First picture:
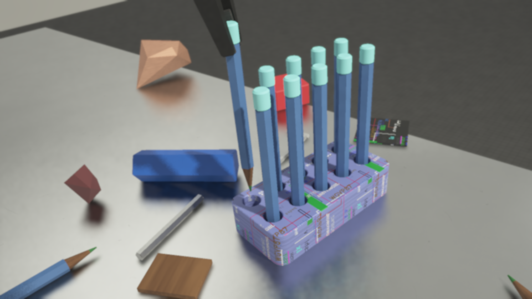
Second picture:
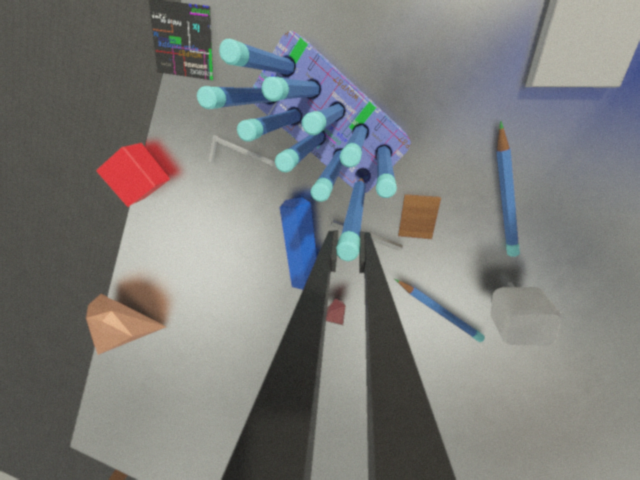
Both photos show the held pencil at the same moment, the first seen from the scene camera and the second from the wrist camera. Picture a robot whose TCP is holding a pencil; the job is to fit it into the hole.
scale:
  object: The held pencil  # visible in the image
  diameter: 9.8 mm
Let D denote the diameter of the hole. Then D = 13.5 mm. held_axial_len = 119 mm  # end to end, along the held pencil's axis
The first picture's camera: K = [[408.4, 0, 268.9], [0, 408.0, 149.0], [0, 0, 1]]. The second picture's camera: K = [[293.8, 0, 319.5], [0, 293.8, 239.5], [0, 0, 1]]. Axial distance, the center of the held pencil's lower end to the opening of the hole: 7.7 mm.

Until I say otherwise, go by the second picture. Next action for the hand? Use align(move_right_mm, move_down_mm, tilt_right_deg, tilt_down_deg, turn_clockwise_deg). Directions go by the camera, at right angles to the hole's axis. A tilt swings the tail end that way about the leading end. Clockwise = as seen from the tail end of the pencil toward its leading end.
align(0.8, -0.2, 0, 0, 0)
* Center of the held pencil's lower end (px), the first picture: (250, 191)
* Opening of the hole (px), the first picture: (251, 200)
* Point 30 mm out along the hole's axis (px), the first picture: (247, 165)
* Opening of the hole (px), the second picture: (362, 176)
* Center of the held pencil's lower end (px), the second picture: (361, 178)
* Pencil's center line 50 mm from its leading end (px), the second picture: (357, 199)
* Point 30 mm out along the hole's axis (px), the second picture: (360, 186)
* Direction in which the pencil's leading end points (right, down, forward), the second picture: [0.17, -0.45, 0.88]
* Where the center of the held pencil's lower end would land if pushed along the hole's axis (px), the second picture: (361, 176)
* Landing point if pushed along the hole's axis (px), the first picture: (251, 199)
